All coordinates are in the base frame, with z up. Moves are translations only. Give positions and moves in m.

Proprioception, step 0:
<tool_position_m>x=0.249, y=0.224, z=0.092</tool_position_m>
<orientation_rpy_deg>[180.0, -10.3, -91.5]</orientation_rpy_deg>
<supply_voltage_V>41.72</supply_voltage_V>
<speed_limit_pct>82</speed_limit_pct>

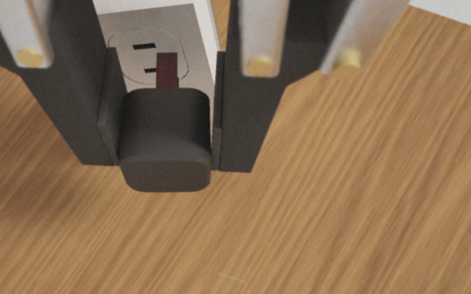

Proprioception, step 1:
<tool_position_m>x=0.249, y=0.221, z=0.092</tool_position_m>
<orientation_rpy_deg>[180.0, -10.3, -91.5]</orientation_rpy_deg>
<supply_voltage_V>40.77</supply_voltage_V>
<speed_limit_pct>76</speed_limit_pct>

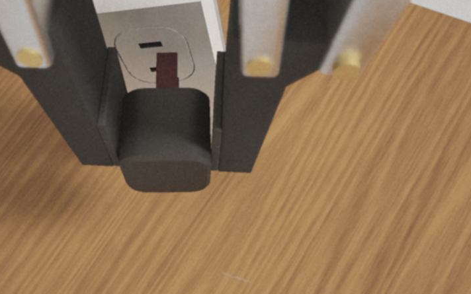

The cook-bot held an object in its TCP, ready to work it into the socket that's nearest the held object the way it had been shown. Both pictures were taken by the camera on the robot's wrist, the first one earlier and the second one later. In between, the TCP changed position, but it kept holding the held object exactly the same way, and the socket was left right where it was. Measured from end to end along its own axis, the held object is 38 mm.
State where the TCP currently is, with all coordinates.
x=0.249, y=0.221, z=0.092
